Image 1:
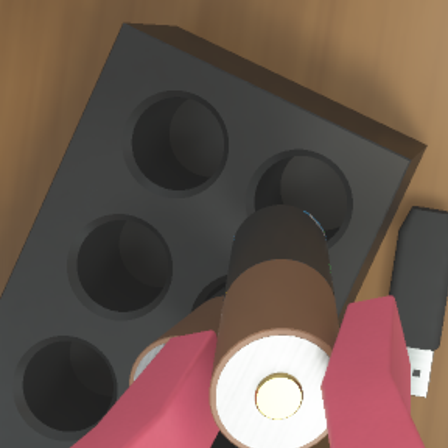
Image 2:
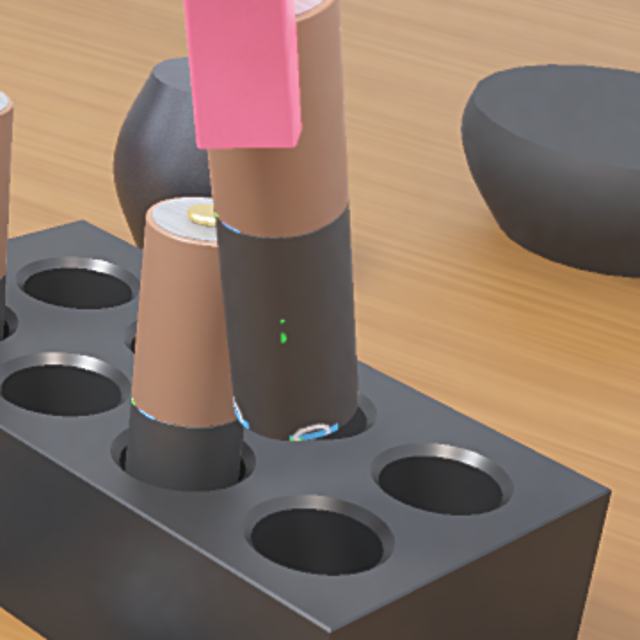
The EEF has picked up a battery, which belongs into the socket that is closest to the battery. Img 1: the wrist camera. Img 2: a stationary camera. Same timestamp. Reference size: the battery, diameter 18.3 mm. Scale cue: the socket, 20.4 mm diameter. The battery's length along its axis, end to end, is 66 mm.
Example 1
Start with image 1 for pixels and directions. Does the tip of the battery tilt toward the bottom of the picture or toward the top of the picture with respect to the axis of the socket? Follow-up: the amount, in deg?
6 deg up
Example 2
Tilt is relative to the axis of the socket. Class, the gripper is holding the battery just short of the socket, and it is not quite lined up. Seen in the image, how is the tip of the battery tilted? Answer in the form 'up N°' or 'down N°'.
up 6°
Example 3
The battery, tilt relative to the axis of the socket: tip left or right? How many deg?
14 deg left
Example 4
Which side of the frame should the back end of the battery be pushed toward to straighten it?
Left
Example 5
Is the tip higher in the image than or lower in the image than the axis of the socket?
lower
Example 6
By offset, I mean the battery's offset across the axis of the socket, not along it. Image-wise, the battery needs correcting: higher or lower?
Higher
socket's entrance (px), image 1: x=299, y=203
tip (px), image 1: x=280, y=249
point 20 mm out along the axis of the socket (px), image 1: x=275, y=218
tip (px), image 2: x=296, y=403
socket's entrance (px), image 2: x=318, y=533
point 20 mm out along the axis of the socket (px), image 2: x=335, y=417
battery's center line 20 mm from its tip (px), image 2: x=288, y=290
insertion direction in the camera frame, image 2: [-0.12, 0.85, 0.52]
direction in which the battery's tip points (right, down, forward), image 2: [0.06, 0.73, 0.68]
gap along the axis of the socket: 21.2 mm
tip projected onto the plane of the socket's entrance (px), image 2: x=280, y=527
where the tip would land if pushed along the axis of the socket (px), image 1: x=304, y=230
